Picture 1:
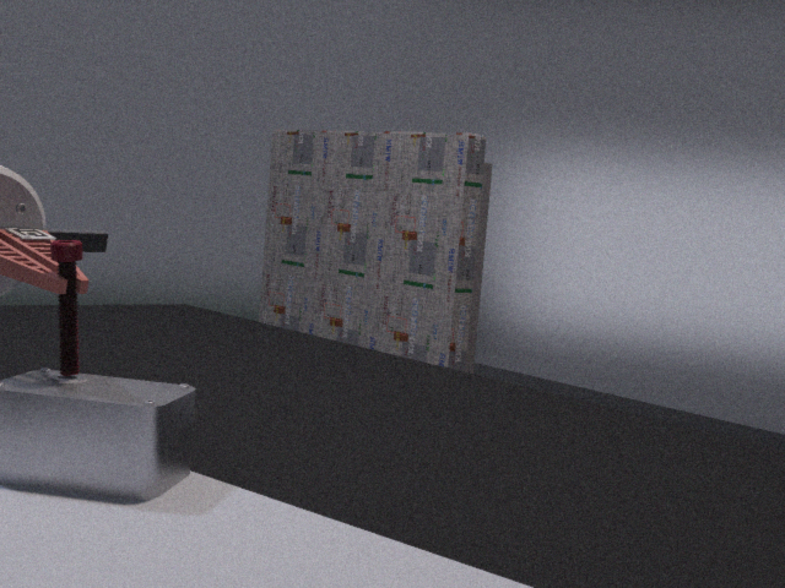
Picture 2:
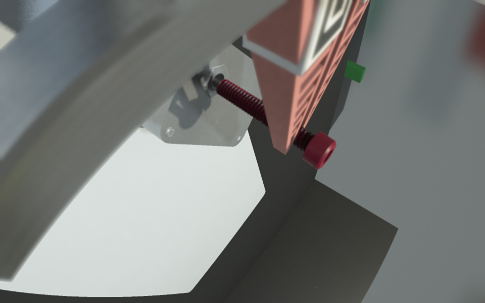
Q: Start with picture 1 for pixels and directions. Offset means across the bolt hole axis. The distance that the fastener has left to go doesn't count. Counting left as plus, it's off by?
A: -0.9 mm
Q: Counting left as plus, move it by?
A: 0.9 mm
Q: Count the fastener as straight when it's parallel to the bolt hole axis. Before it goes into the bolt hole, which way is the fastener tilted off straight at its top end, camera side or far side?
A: Camera side
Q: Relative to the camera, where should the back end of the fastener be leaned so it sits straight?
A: Away from the camera
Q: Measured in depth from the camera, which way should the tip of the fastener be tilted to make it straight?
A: Toward the camera
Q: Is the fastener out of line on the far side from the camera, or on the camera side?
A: On the camera side, 1.8 mm.
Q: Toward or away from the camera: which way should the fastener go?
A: Away from the camera
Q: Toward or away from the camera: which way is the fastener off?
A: Toward the camera
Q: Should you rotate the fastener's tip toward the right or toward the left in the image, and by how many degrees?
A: Toward the left, 4°
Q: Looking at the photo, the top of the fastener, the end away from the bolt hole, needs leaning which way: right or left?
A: right
